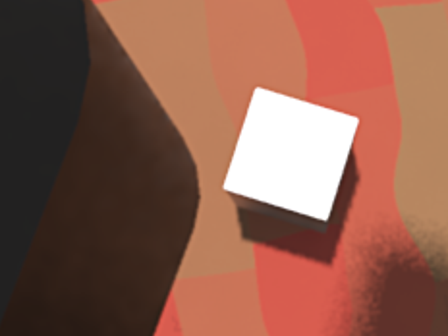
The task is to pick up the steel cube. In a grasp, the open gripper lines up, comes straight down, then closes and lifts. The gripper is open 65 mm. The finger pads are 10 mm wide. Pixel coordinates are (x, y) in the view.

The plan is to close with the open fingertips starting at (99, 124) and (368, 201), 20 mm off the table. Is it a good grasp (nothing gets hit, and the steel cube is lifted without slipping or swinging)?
Yes
